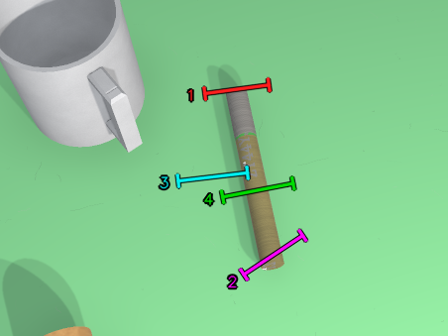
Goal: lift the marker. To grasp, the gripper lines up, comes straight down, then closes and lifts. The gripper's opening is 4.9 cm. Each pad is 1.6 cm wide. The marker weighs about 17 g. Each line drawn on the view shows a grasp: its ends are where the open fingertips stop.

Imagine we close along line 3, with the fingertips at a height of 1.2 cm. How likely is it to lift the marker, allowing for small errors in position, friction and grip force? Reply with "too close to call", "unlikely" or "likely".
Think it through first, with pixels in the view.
Open fingertips: [178, 181] and [247, 172]
Way in: a finger hits the marker at [255, 179].
Answer: unlikely
